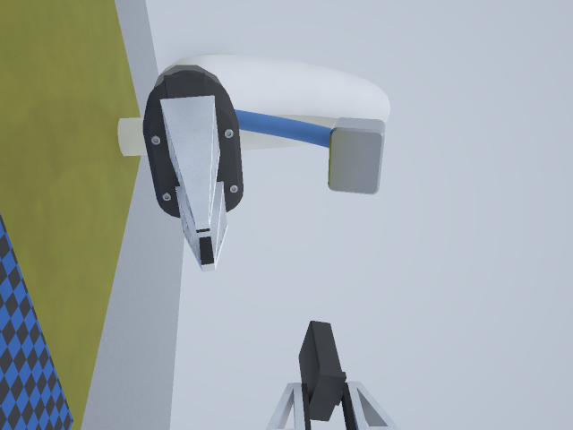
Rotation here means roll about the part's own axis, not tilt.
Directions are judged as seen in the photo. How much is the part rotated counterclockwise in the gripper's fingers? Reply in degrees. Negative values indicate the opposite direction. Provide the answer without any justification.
-13
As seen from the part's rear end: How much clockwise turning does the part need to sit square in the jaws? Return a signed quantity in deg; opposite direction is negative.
-13
